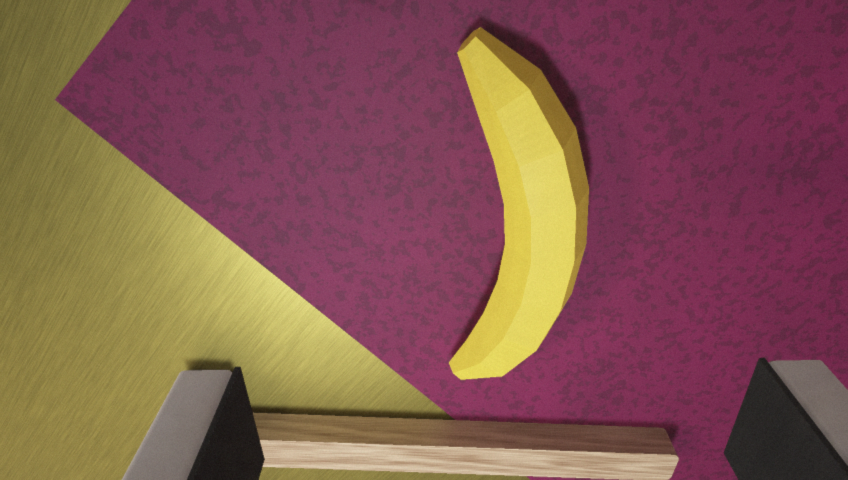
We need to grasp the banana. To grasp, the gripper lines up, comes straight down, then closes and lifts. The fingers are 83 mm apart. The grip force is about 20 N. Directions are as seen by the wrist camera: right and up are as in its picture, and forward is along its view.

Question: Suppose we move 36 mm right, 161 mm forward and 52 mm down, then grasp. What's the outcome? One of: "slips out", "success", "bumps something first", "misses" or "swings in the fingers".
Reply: misses

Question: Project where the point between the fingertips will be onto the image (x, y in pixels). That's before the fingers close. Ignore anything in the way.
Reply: (527, 415)

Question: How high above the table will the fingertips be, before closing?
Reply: 14 mm

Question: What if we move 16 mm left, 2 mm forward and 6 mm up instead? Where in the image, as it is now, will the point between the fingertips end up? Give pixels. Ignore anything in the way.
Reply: (404, 374)

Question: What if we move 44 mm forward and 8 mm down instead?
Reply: (472, 388)

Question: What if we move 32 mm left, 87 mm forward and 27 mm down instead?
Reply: (363, 410)
